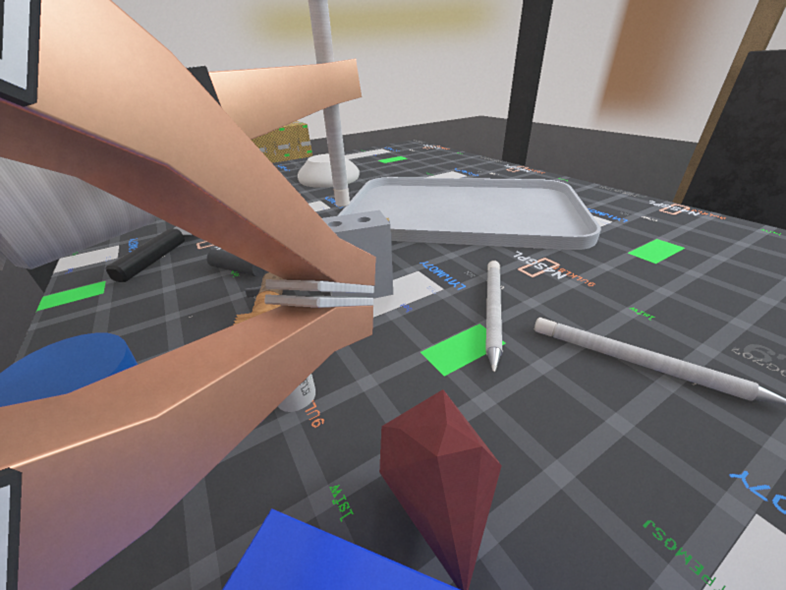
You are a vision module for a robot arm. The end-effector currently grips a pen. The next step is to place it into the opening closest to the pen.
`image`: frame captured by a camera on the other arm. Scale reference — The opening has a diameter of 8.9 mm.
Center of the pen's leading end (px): [342, 204]
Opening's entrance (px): [335, 223]
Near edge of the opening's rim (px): [335, 226]
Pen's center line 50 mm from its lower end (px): [331, 113]
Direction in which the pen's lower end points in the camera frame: [0.03, 0.79, 0.61]
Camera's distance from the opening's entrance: 22.1 cm
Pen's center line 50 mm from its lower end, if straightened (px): [331, 112]
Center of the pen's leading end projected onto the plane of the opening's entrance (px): [345, 222]
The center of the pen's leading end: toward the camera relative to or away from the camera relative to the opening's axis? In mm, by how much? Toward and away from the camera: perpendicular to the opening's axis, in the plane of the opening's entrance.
Away, 1.1 mm
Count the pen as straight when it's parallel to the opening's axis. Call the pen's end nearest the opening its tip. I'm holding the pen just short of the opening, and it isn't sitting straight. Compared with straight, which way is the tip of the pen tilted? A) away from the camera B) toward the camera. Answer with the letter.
A
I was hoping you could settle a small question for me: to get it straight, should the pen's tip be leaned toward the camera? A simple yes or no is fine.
Yes
